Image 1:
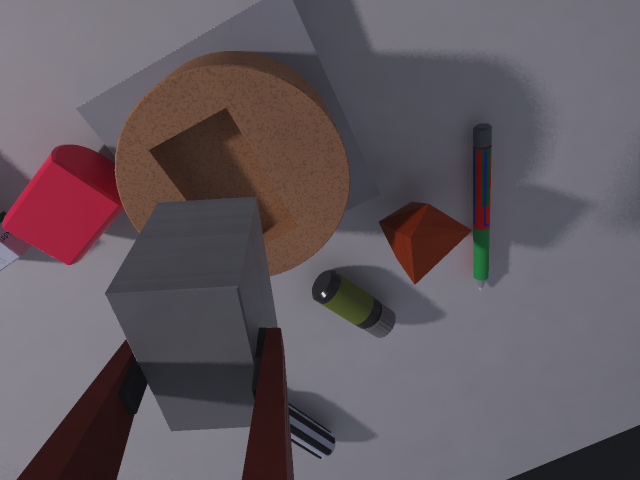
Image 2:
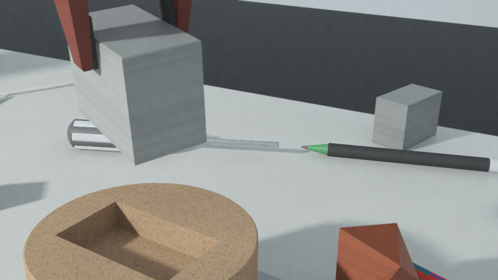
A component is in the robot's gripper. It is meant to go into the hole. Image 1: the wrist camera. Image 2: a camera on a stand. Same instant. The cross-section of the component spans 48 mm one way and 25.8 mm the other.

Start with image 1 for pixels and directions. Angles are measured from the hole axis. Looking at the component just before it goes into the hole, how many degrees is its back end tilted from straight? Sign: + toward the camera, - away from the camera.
-5°

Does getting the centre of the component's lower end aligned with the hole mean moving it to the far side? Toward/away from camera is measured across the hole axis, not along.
no

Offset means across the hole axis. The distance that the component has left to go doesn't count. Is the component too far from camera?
Yes

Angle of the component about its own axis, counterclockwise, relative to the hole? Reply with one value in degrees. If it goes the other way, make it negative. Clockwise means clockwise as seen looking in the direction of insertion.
-23

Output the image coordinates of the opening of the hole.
[229, 191]

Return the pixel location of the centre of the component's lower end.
[224, 269]

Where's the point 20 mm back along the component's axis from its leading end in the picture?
[212, 319]

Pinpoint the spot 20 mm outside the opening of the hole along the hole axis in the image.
[224, 215]

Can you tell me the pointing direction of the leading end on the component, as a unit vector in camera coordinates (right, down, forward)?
[-0.03, -0.58, 0.82]

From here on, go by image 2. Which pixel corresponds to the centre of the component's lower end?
[139, 126]

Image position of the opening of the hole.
[137, 237]

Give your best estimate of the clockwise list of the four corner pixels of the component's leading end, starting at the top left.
[80, 111], [142, 94], [205, 142], [135, 165]

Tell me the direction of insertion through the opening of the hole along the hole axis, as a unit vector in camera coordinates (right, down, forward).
[-0.02, 0.92, 0.39]

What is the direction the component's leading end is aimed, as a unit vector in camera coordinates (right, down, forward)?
[0.01, 0.88, 0.48]

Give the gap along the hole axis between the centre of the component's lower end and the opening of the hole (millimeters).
47

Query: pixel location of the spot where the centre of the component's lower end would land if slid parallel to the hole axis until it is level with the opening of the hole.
[146, 241]

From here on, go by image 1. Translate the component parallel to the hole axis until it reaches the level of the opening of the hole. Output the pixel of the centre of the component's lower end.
[235, 200]
